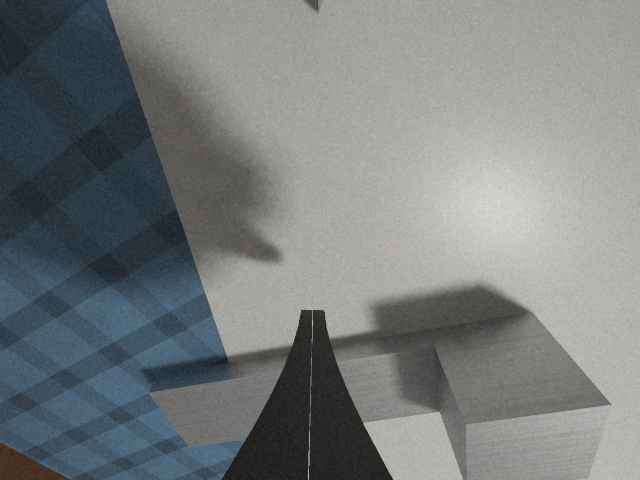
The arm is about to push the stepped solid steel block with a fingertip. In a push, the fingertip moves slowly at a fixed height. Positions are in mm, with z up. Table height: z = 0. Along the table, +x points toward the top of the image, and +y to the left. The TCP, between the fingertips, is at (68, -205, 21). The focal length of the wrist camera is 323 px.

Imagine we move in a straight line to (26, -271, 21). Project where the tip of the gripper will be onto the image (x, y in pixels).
(490, 399)

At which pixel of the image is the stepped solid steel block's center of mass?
(411, 395)

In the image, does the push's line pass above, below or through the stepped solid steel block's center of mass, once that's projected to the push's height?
Above it

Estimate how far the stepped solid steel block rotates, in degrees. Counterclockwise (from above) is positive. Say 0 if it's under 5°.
-19
